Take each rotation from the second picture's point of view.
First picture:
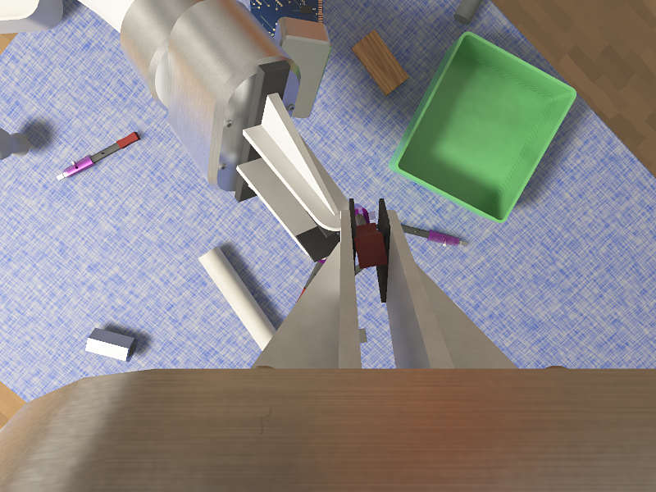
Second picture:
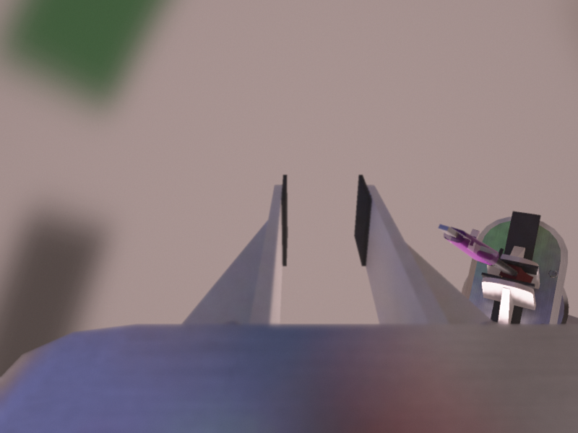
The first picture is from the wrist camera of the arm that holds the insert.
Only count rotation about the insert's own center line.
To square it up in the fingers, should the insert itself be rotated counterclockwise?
Yes

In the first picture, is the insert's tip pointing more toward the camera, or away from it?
Away
